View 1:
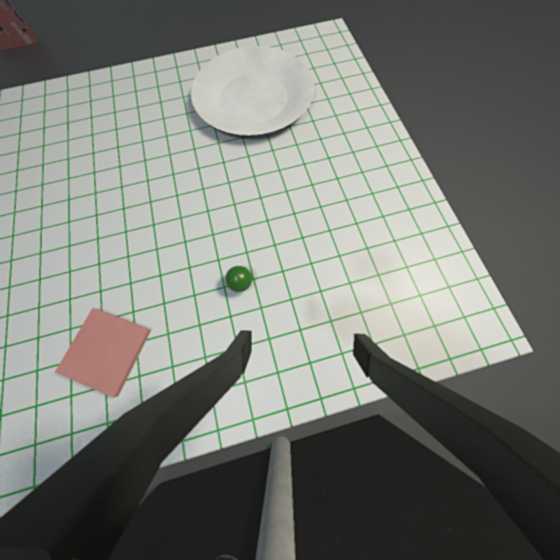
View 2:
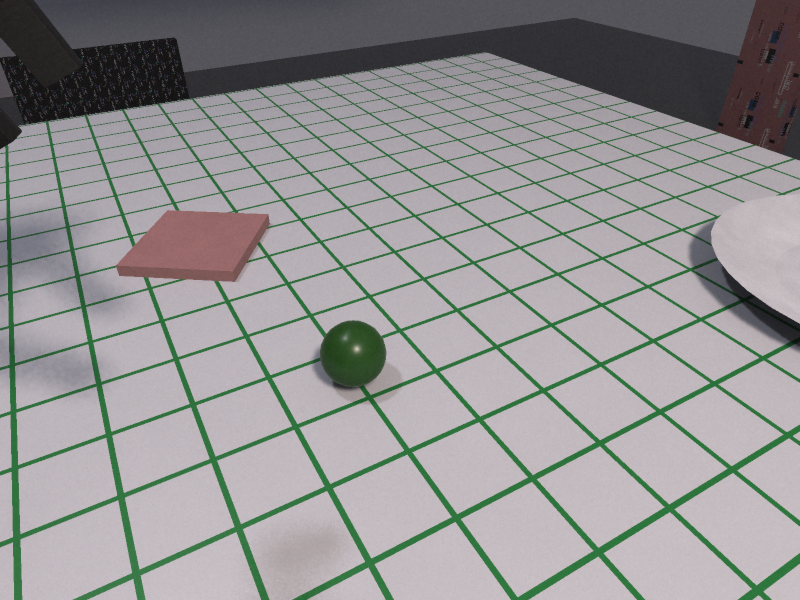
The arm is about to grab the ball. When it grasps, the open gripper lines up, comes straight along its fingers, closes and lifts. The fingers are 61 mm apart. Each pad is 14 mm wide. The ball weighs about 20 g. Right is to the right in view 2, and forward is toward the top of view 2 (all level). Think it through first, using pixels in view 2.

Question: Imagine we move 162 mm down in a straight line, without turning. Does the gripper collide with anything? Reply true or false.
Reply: Path of the gripper's tip: (35, 107) to (169, 466)
Height above the table: 201 mm to 39 mm
Nothing is in the way.
Answer: false
